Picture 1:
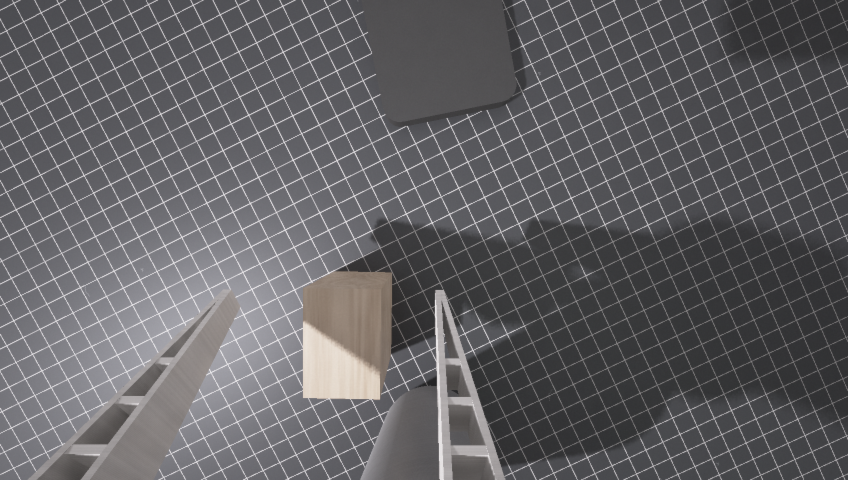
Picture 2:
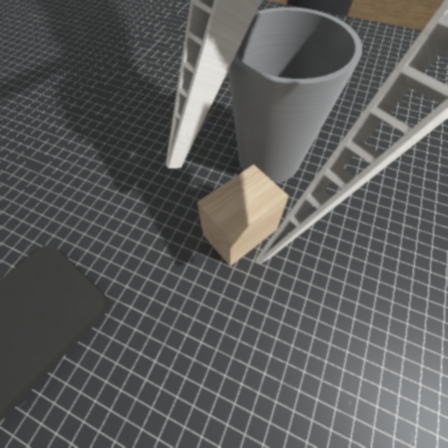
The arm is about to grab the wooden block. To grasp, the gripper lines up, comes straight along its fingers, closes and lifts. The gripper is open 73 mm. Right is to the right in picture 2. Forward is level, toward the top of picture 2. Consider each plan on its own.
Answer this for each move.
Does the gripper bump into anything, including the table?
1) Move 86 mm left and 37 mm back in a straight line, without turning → No.
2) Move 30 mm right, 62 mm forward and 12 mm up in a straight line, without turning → Yes.
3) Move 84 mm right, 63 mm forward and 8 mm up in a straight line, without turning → Yes.
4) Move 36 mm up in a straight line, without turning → No.
